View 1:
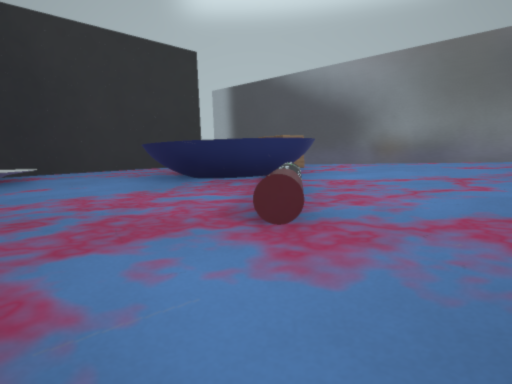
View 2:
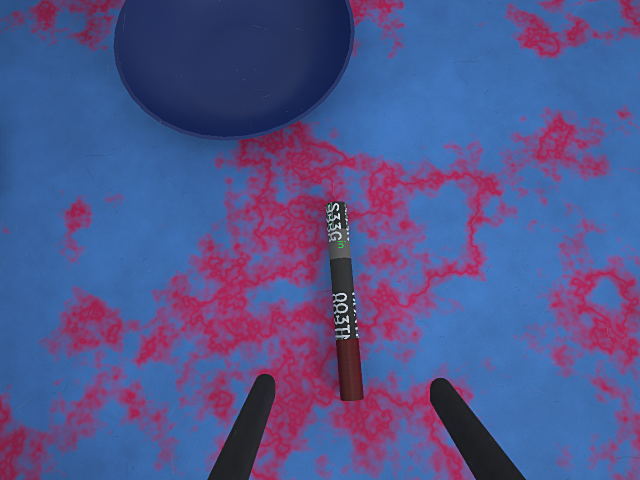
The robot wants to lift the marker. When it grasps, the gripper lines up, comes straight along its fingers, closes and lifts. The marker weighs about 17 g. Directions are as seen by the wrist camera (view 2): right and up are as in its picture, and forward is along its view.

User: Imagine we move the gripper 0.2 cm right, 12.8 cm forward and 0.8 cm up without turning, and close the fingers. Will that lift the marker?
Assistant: Yes

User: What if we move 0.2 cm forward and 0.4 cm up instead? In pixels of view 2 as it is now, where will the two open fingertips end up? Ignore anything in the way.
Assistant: (276, 375) and (427, 378)

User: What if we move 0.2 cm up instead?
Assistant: (276, 380) and (428, 384)

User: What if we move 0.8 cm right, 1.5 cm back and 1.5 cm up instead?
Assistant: (293, 361) and (464, 365)
